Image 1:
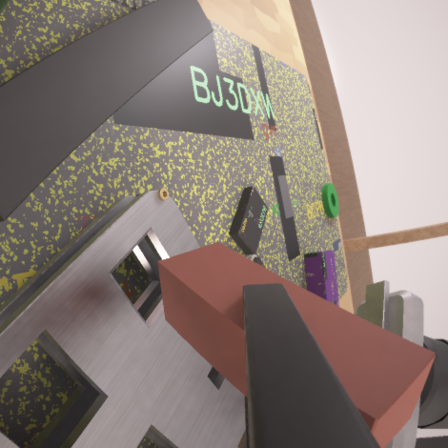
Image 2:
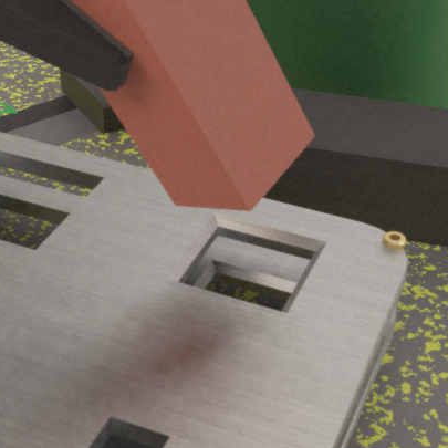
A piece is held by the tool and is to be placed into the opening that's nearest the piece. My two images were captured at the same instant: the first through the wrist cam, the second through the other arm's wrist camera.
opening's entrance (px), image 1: (149, 277)
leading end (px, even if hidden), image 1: (191, 280)
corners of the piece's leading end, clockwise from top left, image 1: (158, 261), (216, 242), (219, 296), (165, 317)
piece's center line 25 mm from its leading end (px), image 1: (235, 314)
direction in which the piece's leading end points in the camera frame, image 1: [-0.61, -0.17, 0.77]
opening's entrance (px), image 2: (248, 259)
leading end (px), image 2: (244, 173)
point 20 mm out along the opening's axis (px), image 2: (254, 185)
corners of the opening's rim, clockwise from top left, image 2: (218, 219), (316, 244), (281, 305), (177, 275)
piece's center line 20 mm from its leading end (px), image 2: (200, 96)
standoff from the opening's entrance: 22.5 mm
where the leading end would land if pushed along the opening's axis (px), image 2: (238, 257)
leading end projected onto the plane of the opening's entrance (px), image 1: (146, 281)
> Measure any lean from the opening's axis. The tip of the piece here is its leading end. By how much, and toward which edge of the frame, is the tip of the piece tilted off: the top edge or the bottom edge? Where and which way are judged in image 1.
26° toward the top edge
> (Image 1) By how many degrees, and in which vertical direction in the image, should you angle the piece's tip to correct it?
26° down
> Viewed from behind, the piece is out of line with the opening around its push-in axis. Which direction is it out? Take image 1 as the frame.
Clockwise
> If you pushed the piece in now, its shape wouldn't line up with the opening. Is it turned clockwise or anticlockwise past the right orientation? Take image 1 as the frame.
It's turned clockwise past it.
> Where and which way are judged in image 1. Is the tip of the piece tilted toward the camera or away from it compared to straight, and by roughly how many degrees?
Away from the camera, 16°
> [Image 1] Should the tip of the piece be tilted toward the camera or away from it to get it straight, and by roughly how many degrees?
Toward the camera, 16°
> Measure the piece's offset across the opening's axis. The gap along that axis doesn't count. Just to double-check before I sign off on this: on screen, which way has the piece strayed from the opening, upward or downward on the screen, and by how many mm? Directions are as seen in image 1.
Downward, 1.6 mm
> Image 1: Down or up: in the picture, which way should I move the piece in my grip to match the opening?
up
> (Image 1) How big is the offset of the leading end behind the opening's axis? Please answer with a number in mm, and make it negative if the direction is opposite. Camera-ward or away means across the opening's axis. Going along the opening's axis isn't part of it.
-1.7
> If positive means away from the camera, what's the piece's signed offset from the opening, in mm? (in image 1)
-1.7 mm
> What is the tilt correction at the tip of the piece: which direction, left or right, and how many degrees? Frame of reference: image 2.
Left, 30°
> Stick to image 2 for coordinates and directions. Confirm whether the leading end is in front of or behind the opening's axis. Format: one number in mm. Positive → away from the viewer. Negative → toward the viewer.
+0.6
